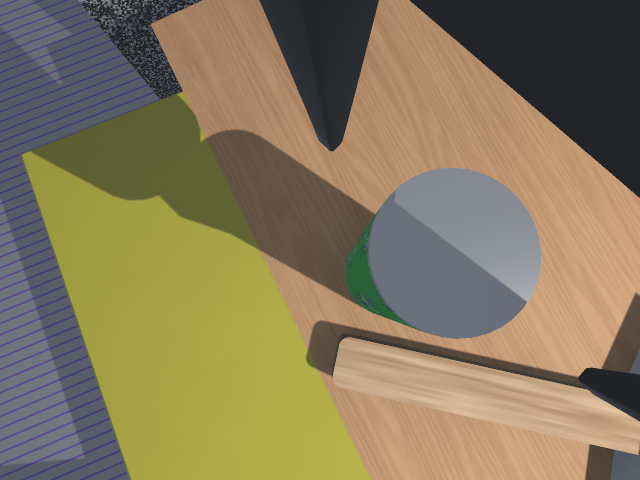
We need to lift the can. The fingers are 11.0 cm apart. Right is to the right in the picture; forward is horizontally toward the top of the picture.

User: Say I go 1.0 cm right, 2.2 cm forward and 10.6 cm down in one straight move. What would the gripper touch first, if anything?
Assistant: The can
